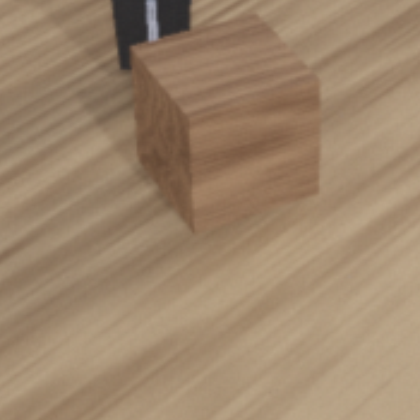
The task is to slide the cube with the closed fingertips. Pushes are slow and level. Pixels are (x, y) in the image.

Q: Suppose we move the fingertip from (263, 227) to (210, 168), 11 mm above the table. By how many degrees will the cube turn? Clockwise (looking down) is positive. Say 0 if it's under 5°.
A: 26
